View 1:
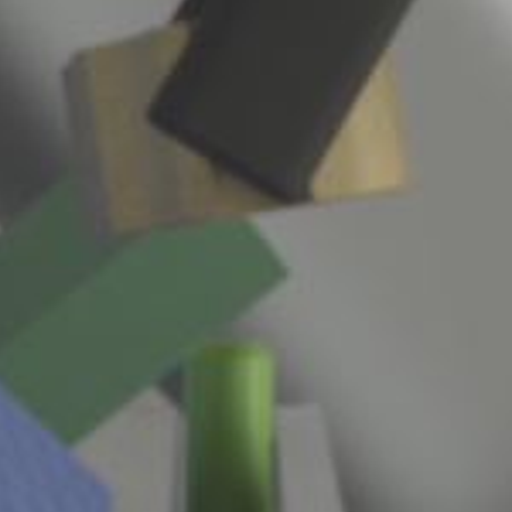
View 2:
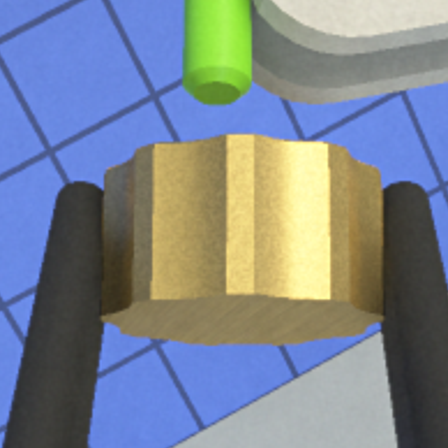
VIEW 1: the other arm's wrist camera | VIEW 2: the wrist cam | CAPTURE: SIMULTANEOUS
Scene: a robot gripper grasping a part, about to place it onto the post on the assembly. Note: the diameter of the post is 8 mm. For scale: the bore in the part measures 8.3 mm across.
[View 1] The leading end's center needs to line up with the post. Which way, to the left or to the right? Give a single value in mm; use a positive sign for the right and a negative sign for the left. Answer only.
-2
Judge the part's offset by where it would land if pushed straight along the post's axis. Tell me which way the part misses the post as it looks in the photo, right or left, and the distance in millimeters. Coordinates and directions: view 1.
Right, 2 millimeters
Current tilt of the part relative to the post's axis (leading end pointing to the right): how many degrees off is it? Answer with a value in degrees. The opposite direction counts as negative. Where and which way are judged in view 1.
+9
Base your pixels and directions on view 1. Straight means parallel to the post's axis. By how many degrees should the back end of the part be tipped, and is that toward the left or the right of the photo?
9°, toward the right.
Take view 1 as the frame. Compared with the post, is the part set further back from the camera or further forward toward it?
Further forward
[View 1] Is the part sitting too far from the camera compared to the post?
No
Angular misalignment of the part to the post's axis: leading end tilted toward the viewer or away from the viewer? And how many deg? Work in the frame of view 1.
away, 2 degrees
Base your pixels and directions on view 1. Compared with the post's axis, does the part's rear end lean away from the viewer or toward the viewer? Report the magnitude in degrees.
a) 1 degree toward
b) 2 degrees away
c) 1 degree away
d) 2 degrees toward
d
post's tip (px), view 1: [227, 340]
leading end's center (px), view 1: [252, 215]
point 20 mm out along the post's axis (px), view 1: [227, 127]
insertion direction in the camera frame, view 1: [0.00, 1.00, -0.02]
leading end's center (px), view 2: [242, 177]
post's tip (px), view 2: [216, 94]
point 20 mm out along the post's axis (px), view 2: [215, 253]
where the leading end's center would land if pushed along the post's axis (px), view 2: [242, 86]
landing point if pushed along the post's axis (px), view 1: [252, 342]
